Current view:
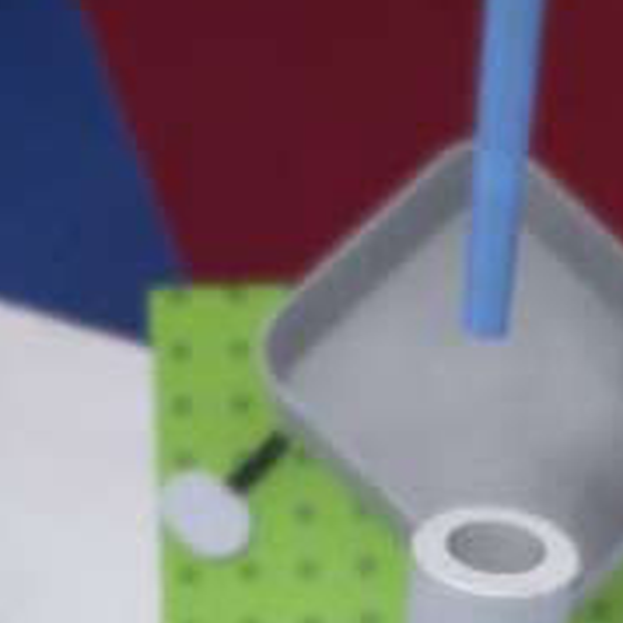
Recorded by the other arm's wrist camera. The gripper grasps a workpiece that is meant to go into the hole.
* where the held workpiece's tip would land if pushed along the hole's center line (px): (464, 535)

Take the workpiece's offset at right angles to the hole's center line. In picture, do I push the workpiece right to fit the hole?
Yes

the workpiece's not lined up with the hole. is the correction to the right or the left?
to the right
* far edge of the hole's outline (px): (498, 521)
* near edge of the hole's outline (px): (493, 573)

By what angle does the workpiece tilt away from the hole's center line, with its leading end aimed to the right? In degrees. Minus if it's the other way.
1
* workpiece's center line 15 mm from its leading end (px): (501, 142)
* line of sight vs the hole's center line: 59 degrees
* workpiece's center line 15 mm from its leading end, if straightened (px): (503, 142)
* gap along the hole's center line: 21 mm
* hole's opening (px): (496, 546)

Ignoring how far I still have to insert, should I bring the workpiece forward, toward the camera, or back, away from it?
I should bring it forward.

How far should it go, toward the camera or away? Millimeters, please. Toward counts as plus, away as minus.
+1 mm
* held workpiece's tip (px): (484, 330)
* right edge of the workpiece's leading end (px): (507, 333)
